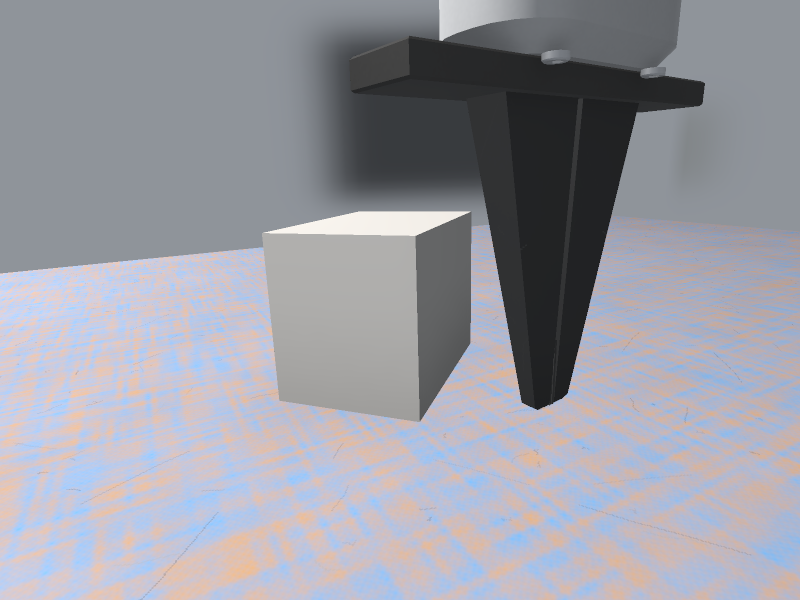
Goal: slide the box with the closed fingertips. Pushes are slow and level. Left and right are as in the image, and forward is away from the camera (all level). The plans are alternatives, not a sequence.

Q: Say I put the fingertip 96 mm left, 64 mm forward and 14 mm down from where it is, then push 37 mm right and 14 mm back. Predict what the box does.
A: It slides, and turns counterclockwise by about 25° (seen from above).

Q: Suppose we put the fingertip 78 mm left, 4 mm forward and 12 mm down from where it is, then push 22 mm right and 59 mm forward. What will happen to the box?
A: It slides, and turns clockwise by about 5° (seen from above).

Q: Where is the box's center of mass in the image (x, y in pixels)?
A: (384, 297)

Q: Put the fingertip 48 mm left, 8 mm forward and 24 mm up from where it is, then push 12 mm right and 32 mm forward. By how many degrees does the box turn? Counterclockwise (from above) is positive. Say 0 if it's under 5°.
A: 13

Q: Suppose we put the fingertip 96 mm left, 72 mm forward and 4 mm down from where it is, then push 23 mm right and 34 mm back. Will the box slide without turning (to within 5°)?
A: No.

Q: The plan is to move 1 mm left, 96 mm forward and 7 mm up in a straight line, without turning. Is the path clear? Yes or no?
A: No
